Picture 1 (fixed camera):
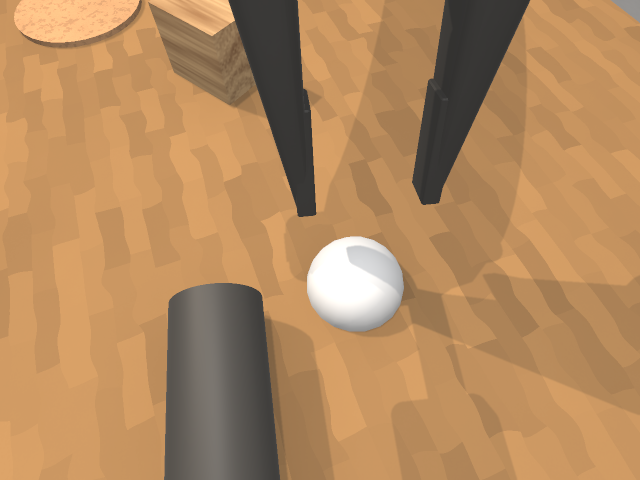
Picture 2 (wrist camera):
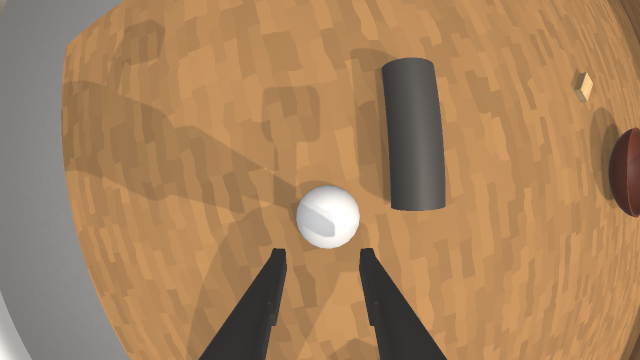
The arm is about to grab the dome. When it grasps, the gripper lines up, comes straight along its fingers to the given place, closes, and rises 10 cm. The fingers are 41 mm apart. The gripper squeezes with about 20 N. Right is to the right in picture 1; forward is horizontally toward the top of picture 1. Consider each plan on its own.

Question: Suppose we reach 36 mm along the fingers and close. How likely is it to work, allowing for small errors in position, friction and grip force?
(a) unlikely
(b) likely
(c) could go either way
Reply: a

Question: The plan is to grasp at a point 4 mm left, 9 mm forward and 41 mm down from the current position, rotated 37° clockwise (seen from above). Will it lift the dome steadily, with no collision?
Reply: No.

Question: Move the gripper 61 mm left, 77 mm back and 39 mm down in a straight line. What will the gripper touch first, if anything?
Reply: The plastic rod

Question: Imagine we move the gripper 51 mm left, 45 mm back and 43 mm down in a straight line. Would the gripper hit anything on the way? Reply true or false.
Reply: true
